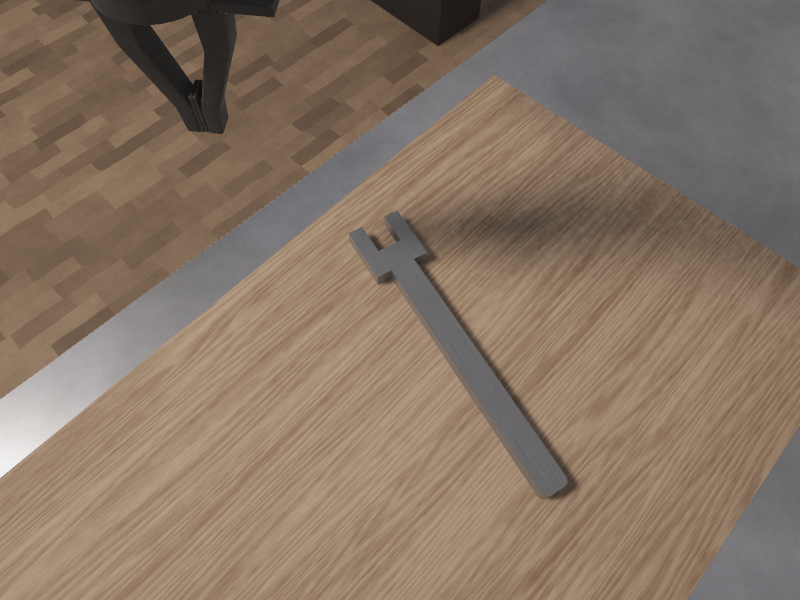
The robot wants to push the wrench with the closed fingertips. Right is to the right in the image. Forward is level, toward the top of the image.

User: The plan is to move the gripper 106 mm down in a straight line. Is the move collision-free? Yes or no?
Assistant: Yes
